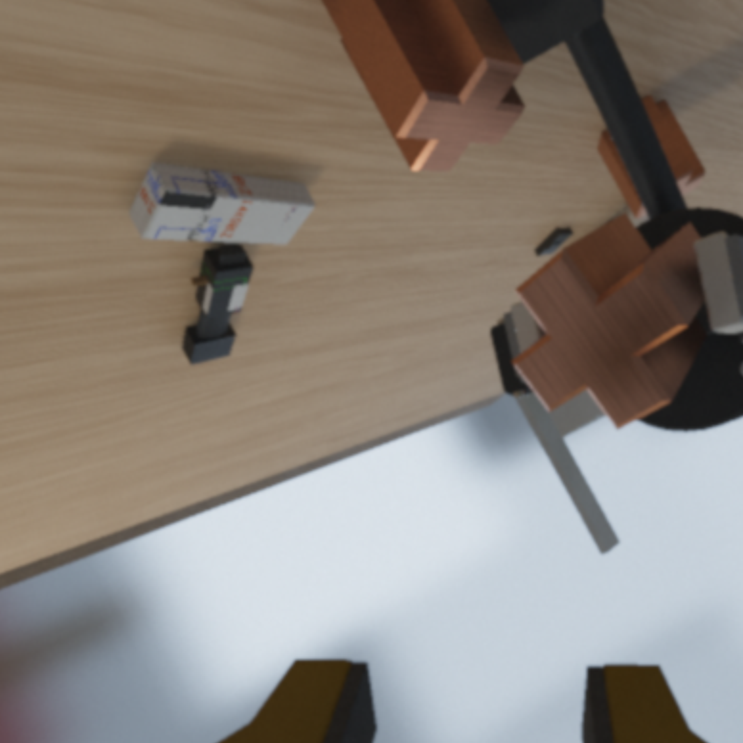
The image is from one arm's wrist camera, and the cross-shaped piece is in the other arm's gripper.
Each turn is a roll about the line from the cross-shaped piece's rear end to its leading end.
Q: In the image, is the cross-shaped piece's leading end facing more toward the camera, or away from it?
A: Toward
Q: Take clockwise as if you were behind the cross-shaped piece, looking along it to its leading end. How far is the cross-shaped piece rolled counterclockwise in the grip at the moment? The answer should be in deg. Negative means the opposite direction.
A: -17.7
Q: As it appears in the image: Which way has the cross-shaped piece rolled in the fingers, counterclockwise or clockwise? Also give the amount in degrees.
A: 17.7° counterclockwise
